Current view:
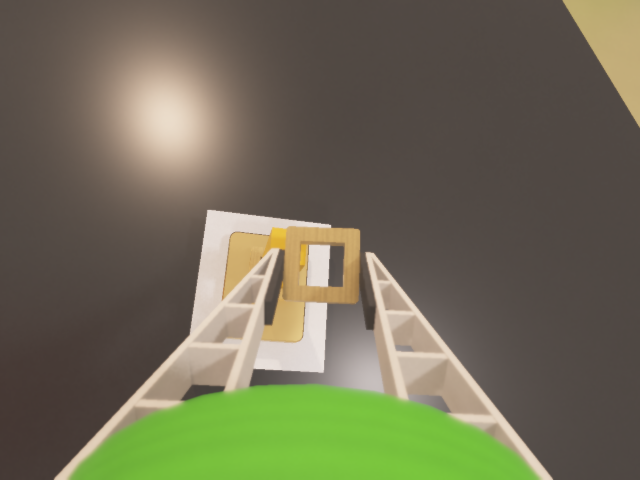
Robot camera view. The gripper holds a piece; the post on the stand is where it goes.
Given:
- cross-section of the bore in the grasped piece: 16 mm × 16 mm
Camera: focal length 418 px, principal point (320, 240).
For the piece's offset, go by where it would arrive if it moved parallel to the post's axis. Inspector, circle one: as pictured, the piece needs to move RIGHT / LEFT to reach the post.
Left
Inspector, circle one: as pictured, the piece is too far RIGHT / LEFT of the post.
Right
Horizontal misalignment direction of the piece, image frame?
right
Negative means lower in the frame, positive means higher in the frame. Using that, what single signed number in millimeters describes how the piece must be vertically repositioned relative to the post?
+12.0 mm
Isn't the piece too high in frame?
No
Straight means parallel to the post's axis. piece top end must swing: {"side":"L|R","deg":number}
{"side":"R","deg":12}
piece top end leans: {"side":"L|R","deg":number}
{"side":"L","deg":12}
